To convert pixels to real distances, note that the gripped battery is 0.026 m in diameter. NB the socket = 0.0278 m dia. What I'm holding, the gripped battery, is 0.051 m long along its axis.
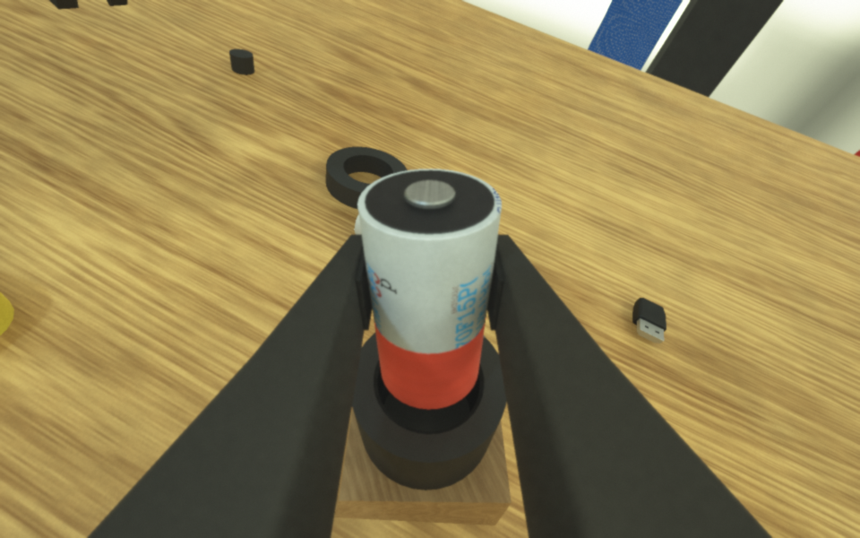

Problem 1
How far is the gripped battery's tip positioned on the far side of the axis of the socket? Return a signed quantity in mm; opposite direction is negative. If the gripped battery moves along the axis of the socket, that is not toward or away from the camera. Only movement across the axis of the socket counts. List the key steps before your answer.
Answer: Leading end at [429, 365], socket at [429, 377]
Gap along the axis ≈ 2.7 mm
Pushed straight in, it lands at [429, 370]
Its miss has a component of 7.2 px away from the camera
Scale that way ≈ 3.39 px/mm
Offset = 7.2 / 3.39 = 2.1 mm
=> +2.1

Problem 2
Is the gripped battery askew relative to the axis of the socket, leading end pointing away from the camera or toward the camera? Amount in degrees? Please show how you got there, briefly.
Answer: Leading end at [429, 365]
50 mm back along its center line: [429, 197]
If it were straight, that would be at [439, 218]
The difference has a component of 22.5 px away from the camera
At about 3.51 px/mm, that's 22.5 / 3.51 = 6.4 mm
Its tail end leans asin(6.4 / 50) = 7° that way, so its leading end points toward the camera
=> toward, 7°

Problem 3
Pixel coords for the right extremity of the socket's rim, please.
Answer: [480, 381]

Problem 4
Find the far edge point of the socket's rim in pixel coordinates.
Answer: [432, 333]

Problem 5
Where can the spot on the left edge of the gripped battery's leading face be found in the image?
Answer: [381, 362]

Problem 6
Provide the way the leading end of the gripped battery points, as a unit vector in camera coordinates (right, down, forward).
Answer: [0.00, 0.77, 0.64]
